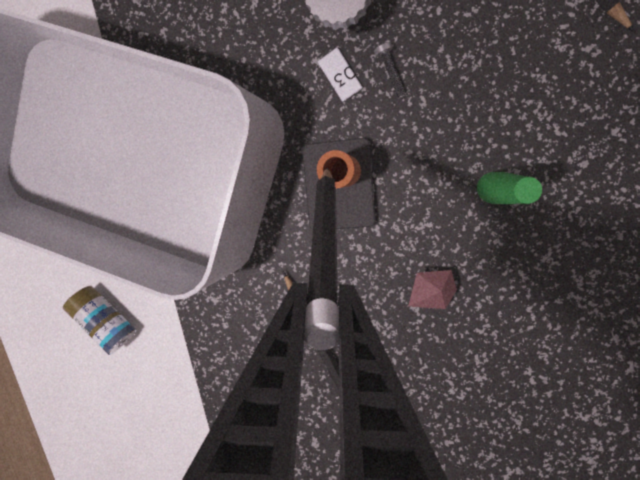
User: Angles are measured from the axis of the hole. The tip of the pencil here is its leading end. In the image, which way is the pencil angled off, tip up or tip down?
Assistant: Tip up
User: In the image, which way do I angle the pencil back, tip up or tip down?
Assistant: Tip down
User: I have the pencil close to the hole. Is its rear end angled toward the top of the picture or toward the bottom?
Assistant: Bottom
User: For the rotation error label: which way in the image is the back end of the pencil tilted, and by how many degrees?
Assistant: Right, 8°
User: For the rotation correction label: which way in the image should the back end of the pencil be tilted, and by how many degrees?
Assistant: Left, 8°
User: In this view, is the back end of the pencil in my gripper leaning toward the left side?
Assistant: No
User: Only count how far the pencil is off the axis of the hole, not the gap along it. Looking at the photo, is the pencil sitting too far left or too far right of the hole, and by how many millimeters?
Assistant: Too far right, 2.2 mm
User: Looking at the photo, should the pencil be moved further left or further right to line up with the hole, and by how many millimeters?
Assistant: Further left, 2.2 mm
